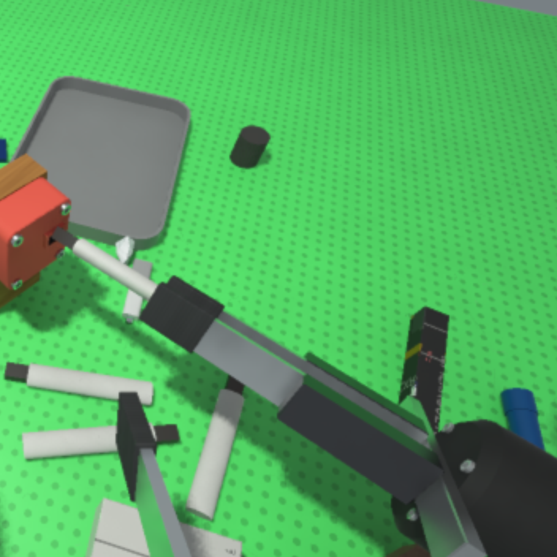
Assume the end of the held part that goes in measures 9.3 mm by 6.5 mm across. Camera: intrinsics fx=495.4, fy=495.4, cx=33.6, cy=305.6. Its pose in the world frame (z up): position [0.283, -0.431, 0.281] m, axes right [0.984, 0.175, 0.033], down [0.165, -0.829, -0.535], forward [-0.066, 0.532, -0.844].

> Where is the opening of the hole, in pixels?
(55, 237)
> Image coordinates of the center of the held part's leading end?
(57, 232)
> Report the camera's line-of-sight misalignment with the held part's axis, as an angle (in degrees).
69
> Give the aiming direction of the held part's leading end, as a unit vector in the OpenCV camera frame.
[-0.77, -0.54, 0.32]
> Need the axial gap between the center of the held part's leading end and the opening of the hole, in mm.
1
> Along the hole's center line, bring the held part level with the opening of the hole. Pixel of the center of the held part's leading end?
(55, 231)
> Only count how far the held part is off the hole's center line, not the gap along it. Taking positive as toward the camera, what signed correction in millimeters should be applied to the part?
-4 mm
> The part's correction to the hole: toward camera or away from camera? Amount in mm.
Away from camera, 4 mm.
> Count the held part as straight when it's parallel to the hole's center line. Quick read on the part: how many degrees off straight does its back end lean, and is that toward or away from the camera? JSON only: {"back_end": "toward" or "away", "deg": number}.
{"back_end": "away", "deg": 5}
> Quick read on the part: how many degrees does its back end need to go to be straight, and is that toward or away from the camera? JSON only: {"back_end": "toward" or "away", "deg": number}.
{"back_end": "toward", "deg": 5}
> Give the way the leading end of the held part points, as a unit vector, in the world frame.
[-0.87, 0.49, -0.01]
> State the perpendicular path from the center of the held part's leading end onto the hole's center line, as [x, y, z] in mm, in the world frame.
[0.3, 0.3, -4.7]
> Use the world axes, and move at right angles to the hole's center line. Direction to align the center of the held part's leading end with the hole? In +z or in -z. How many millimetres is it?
5 mm -z
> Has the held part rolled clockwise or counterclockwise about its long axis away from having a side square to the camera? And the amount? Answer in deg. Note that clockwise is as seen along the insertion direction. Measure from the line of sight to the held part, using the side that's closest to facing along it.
Hard to tell from this view: probably between 10° clockwise and 32° counterclockwise. A closer look or another angle would help.
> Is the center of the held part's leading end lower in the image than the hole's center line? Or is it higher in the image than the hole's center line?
higher
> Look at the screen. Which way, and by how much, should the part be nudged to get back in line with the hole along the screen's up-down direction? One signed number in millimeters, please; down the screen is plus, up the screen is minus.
+2 mm
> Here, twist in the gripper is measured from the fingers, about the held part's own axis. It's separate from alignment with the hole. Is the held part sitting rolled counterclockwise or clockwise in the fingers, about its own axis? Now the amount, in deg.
Hard to tell from this view: probably between 22° clockwise and 20° counterclockwise. I'd look again from closer, or from another side.
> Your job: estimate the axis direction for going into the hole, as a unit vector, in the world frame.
[-0.78, 0.62, 0.00]
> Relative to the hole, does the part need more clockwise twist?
No.
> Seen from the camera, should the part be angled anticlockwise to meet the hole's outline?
Yes
